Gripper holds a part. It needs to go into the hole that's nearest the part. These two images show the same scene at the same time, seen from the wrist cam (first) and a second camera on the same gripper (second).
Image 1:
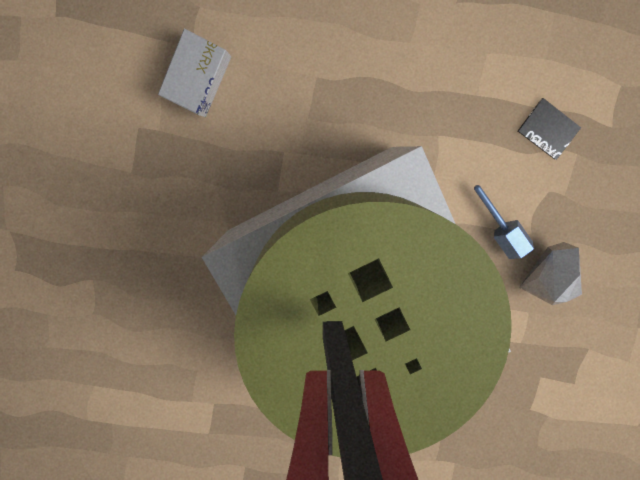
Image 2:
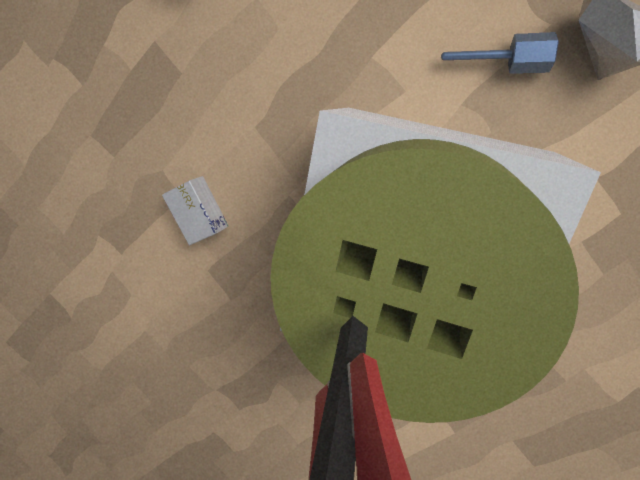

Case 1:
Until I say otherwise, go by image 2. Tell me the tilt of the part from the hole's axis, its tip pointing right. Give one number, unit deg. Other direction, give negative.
-5.7
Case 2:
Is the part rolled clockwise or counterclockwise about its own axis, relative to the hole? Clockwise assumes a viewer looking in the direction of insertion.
Clockwise
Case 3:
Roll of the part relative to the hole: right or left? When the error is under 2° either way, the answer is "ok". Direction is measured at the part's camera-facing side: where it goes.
Right
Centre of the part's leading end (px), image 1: [332, 329]
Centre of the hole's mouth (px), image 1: [323, 303]
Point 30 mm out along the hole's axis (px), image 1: [326, 335]
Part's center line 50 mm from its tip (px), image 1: [351, 423]
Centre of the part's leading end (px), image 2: [354, 326]
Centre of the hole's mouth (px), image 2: [344, 307]
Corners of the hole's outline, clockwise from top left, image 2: [337, 295], [356, 301], [352, 318], [333, 313]
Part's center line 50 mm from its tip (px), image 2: [339, 426]
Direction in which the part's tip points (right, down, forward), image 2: [0.16, -0.34, 0.93]
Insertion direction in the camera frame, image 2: [0.25, -0.31, 0.92]
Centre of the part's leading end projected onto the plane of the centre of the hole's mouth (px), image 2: [359, 311]
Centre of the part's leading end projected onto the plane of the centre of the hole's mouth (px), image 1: [330, 316]
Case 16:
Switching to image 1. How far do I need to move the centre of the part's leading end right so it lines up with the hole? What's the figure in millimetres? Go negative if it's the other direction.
-2.4
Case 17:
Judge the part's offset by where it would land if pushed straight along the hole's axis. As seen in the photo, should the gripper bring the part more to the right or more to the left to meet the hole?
It should bring it more to the left.
